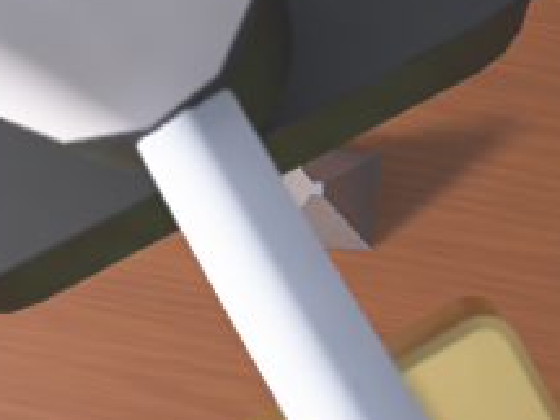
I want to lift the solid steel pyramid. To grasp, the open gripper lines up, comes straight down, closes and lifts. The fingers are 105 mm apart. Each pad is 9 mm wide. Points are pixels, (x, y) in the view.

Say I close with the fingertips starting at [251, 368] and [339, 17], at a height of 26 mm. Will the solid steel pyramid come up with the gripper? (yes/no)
yes
